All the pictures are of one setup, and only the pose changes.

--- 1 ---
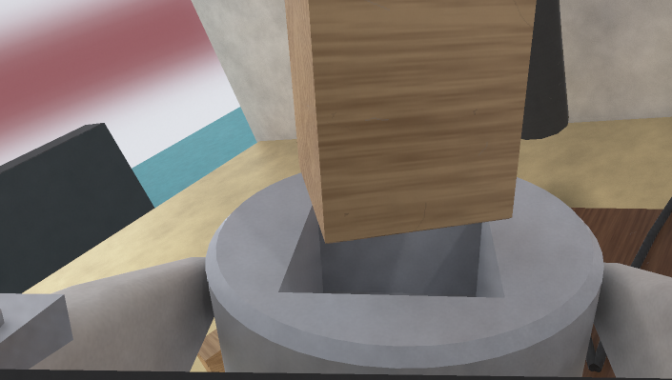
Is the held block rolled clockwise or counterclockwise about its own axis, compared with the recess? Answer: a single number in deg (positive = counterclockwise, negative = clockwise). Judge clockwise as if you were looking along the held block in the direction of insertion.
18

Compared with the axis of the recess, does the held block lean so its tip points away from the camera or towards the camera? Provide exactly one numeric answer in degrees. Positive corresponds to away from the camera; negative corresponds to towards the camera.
0

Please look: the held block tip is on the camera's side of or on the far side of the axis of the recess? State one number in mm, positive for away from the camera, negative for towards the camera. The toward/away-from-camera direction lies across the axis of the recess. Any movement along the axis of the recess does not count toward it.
-6
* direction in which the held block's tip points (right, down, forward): [-0.01, 0.88, 0.48]
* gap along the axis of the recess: 13 mm

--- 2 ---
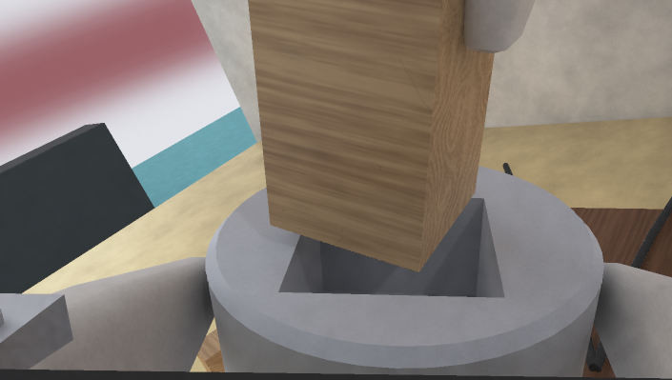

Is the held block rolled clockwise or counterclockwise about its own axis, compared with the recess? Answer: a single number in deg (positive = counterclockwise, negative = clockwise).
-22

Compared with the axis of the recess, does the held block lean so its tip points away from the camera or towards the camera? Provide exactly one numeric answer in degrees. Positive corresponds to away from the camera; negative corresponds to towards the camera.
5

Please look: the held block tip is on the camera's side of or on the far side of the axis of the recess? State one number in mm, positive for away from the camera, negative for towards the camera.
3
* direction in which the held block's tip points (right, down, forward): [-0.05, 0.82, 0.56]
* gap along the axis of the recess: 5 mm

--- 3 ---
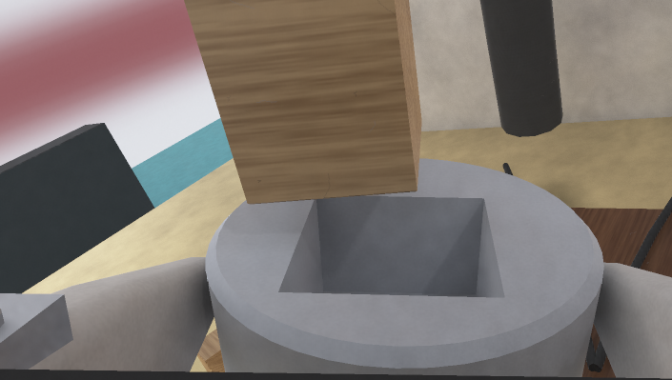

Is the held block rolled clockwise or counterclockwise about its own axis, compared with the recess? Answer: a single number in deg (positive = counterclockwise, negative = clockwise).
-1

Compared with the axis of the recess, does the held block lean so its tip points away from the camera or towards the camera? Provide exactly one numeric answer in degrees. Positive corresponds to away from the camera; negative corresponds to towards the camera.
4

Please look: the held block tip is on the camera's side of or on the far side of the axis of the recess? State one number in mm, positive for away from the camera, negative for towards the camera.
7
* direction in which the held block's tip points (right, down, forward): [0.12, 0.83, 0.54]
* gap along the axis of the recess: 14 mm

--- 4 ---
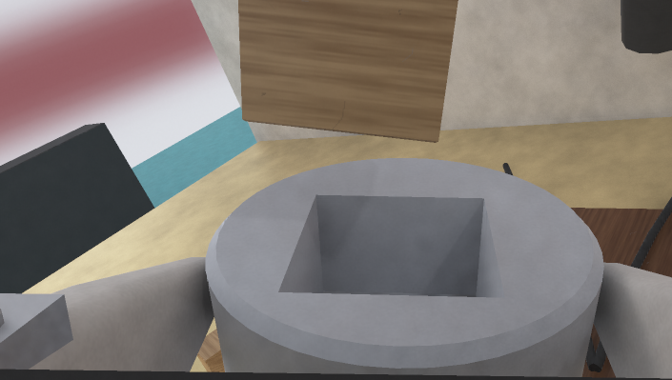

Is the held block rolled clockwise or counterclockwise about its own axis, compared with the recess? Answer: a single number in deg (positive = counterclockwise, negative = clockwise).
-1

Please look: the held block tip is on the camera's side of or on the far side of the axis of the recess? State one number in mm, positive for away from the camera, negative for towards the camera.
1
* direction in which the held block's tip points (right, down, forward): [-0.10, 0.87, 0.48]
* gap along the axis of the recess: 26 mm

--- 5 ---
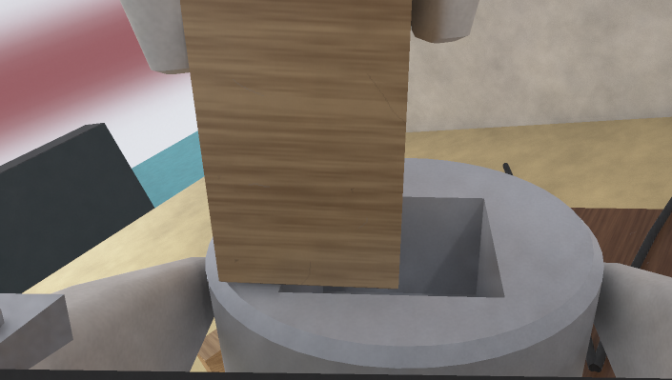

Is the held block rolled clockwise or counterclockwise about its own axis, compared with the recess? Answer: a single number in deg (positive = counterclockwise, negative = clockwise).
1

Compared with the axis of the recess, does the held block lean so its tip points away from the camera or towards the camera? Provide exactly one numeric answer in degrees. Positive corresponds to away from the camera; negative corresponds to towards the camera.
0

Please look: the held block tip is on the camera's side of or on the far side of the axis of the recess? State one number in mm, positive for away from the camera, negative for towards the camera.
-2
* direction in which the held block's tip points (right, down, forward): [-0.04, 0.87, 0.49]
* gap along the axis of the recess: 1 mm

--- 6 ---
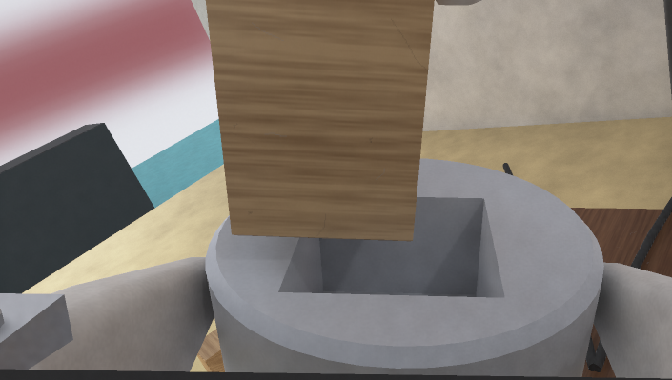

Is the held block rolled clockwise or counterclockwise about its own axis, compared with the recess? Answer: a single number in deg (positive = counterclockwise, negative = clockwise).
4

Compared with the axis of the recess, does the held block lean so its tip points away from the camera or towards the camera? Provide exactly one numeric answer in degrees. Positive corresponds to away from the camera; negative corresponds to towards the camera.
3

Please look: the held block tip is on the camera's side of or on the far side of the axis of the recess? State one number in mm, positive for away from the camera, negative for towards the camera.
1
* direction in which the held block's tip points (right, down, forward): [-0.07, 0.85, 0.53]
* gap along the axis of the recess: 9 mm

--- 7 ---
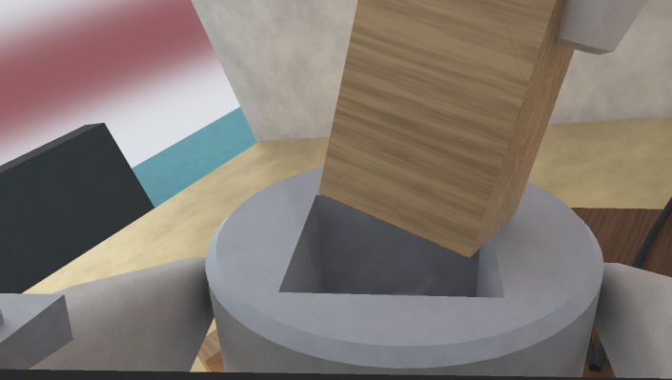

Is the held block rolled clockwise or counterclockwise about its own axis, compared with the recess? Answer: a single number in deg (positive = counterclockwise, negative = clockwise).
-25

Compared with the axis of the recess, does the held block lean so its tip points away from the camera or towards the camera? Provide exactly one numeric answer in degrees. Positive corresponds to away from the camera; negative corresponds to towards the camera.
-5

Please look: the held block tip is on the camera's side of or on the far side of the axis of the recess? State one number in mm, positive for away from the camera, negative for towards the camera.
2
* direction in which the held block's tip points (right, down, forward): [-0.25, 0.89, 0.39]
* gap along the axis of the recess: 6 mm

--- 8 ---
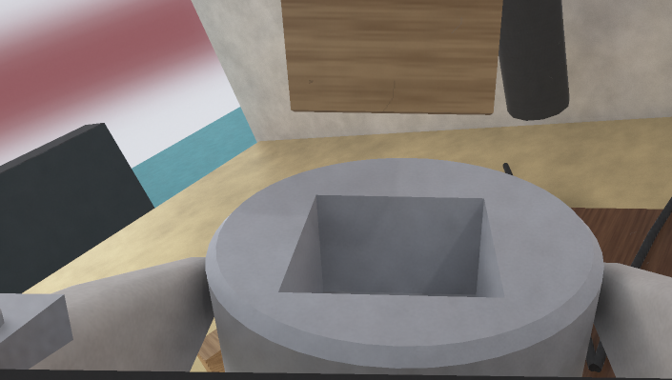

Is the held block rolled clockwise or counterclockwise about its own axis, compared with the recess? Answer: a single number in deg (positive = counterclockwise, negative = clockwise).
0

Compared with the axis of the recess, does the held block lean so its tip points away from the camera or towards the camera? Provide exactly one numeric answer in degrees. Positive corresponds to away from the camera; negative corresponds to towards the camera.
0

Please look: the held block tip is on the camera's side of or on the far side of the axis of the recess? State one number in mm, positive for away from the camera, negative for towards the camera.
0
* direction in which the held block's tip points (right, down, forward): [-0.01, 0.88, 0.48]
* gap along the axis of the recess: 30 mm
